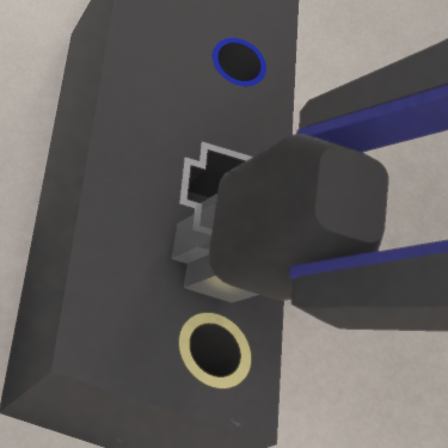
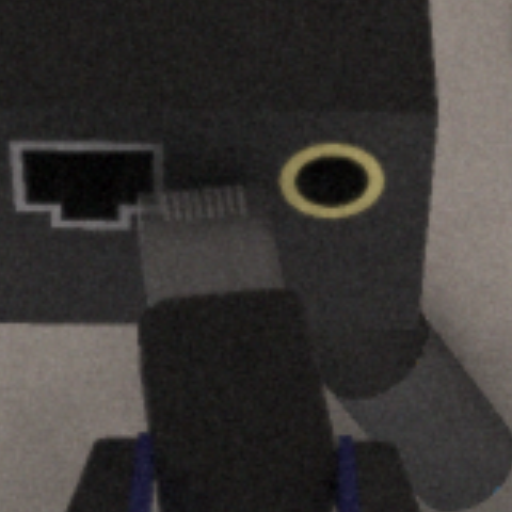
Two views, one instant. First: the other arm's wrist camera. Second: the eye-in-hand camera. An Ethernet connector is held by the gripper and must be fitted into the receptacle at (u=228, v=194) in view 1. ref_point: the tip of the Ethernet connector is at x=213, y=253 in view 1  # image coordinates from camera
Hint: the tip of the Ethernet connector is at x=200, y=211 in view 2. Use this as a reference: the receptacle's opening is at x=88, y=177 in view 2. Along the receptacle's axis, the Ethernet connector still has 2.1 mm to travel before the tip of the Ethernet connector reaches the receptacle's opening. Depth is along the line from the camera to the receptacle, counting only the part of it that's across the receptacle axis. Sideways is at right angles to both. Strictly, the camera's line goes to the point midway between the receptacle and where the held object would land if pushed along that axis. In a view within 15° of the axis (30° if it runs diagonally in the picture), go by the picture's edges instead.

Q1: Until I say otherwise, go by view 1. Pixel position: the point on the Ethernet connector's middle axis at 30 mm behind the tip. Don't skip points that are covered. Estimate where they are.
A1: x=315, y=209

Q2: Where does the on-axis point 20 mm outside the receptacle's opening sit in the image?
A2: x=292, y=138

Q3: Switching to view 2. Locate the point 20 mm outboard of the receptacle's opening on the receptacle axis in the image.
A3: x=72, y=341

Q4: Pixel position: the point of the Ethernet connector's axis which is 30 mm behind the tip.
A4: x=245, y=471

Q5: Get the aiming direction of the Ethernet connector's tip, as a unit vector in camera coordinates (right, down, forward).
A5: [-0.15, -0.66, 0.74]

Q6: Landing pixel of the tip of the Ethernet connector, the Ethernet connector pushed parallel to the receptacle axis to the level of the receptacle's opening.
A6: x=201, y=195

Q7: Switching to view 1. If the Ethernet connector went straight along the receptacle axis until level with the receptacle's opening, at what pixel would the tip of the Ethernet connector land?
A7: x=207, y=258

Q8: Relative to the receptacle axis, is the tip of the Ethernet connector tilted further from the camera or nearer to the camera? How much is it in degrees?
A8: Further, 7°

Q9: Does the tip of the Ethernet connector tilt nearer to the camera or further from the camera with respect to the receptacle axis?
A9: Further

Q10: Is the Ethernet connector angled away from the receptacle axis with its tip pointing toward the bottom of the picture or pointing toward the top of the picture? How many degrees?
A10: Up, 5°

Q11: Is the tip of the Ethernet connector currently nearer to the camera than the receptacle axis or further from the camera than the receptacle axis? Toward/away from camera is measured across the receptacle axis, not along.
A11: Nearer
